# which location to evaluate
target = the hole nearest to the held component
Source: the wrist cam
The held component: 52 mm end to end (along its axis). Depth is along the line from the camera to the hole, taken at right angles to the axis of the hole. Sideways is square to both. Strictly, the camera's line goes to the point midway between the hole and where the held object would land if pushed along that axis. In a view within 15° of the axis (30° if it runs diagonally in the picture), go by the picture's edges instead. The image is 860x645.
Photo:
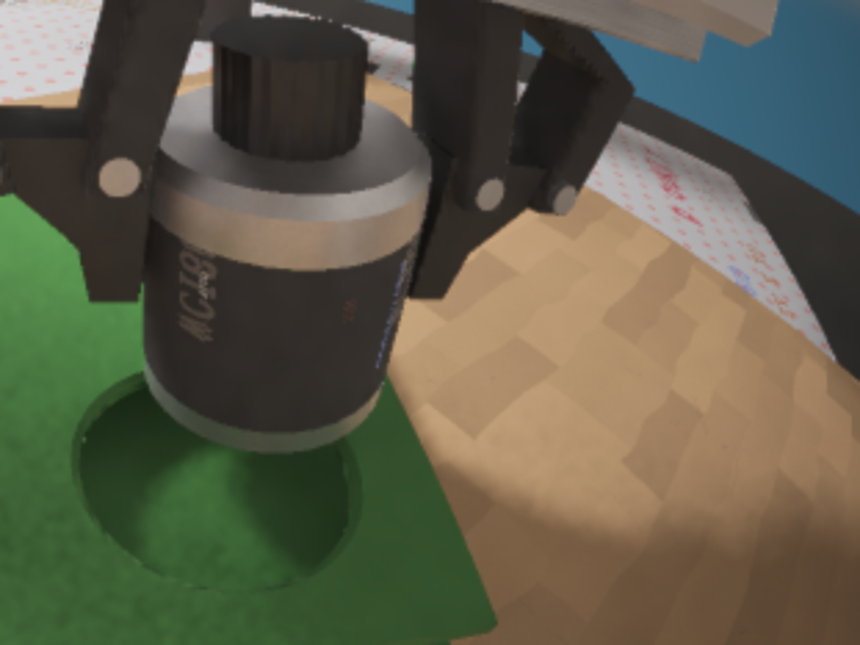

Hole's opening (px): [221, 463]
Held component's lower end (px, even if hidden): [262, 367]
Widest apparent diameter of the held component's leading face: 212 px
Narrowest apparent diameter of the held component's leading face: 148 px
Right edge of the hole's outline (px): [354, 505]
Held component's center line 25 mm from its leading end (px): [278, 232]
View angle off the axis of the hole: 43.7°
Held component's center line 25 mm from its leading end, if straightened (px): [301, 229]
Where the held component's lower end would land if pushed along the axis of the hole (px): [255, 389]

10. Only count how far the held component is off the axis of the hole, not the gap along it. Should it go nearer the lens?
Yes

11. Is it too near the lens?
No

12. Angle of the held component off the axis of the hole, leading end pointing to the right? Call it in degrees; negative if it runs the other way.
6.9

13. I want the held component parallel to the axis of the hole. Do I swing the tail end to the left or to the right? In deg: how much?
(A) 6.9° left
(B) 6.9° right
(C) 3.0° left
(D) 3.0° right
B

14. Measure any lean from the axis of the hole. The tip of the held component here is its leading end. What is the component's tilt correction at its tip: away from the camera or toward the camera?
The tip needs 4.7° toward the camera.

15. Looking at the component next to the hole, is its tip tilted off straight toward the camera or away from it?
Its tip is tilted off away from the camera.
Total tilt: 8.4°
